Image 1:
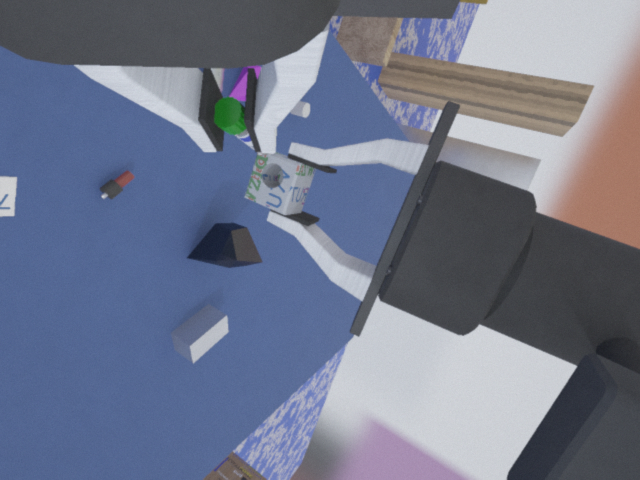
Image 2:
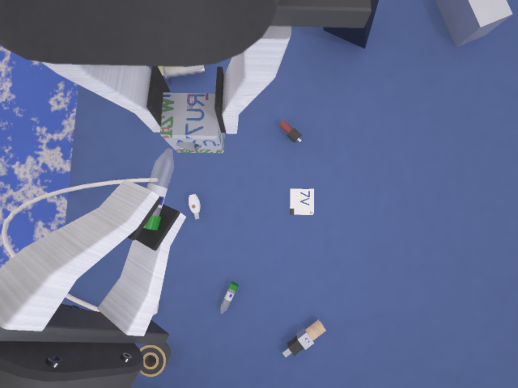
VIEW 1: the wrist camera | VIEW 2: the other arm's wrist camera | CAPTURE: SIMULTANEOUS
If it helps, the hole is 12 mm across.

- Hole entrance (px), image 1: (271, 175)
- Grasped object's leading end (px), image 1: (272, 151)
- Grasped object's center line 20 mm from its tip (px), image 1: (253, 135)
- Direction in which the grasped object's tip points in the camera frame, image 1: [0.26, 0.09, 0.96]
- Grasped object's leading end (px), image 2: (169, 148)
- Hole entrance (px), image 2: (189, 146)
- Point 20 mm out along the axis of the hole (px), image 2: (186, 185)
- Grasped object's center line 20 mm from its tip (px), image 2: (158, 185)
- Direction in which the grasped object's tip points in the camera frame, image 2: [0.25, -0.96, 0.14]
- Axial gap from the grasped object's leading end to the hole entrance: 0 mm
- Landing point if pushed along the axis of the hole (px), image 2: (169, 148)
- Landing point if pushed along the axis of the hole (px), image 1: (272, 151)
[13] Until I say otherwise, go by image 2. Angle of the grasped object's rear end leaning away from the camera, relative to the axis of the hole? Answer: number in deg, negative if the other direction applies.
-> 4
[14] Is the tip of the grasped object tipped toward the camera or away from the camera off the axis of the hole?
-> Toward
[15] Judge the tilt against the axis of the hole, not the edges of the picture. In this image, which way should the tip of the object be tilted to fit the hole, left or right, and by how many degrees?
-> Left, 13 degrees
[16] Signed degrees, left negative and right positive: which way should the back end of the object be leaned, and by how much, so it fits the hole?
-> +13°
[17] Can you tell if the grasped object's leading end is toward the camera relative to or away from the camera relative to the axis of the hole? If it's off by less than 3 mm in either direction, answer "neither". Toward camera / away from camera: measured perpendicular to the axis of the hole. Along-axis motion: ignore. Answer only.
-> Away
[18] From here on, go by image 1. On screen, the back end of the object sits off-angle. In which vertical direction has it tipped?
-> Up
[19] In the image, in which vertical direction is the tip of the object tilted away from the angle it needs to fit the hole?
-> Down
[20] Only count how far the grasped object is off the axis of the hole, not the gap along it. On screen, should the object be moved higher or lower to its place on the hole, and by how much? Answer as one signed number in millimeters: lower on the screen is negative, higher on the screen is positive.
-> -11 mm
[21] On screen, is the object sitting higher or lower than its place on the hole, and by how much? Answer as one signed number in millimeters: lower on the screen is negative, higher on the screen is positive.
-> +11 mm
